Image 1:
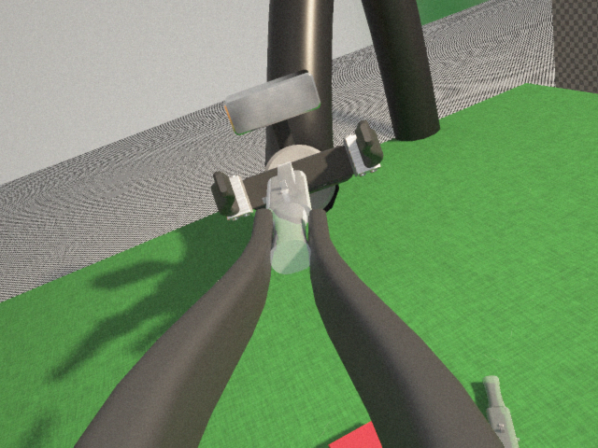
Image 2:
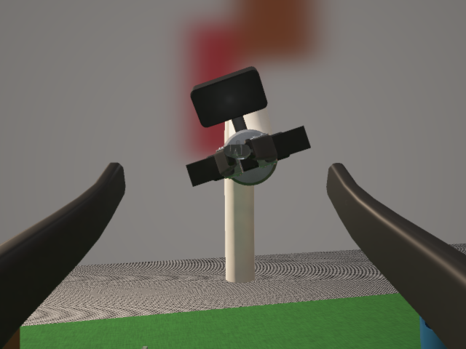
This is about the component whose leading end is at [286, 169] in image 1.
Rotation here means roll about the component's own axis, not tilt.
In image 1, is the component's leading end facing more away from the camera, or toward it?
Away
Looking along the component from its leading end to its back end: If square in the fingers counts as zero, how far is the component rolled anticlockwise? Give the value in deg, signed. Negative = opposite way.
-17
